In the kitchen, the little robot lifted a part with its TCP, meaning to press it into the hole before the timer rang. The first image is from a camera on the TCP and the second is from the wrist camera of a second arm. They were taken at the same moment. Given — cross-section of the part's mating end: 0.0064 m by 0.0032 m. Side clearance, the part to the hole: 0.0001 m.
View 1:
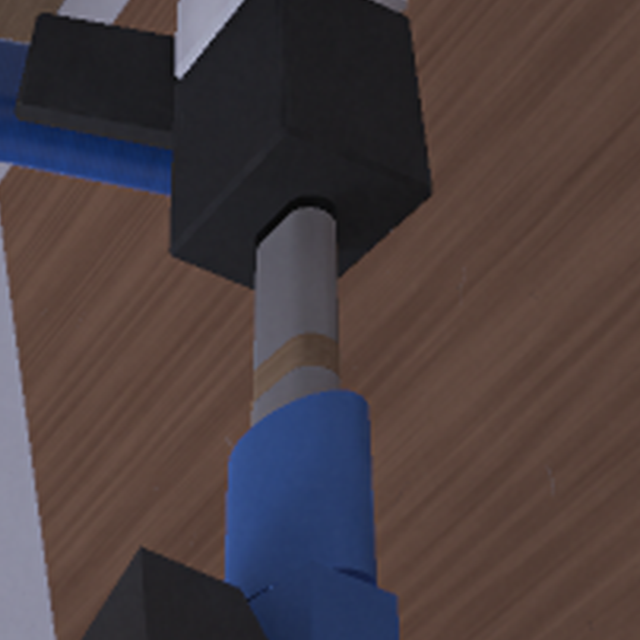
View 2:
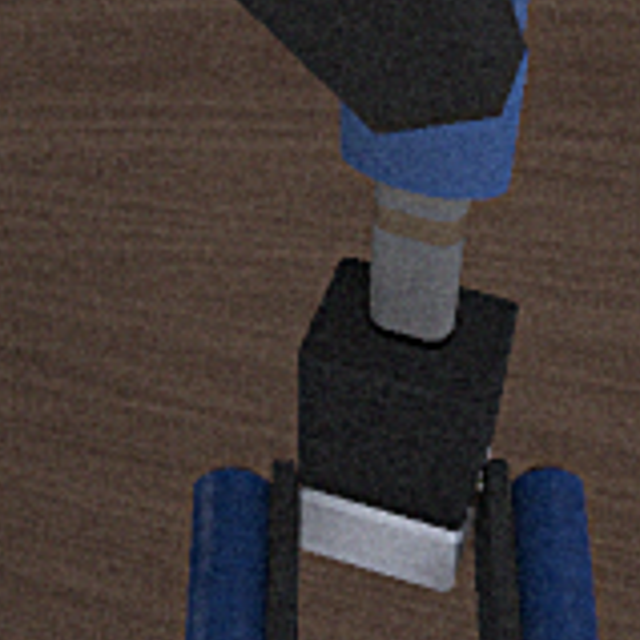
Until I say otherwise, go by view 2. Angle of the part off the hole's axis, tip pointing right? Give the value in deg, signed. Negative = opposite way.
0
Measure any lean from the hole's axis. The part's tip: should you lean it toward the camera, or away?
toward
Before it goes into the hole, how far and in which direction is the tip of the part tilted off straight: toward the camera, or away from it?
2° away from the camera
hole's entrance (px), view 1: (295, 227)
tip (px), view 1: (295, 237)
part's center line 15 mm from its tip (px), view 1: (295, 424)
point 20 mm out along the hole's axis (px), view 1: (306, 488)
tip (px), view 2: (411, 319)
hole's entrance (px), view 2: (410, 326)
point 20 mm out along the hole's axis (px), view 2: (429, 124)
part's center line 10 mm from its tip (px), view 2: (418, 228)
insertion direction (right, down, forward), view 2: [0.01, 0.54, 0.84]
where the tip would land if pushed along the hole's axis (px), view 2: (410, 326)
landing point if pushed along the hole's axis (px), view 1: (294, 227)
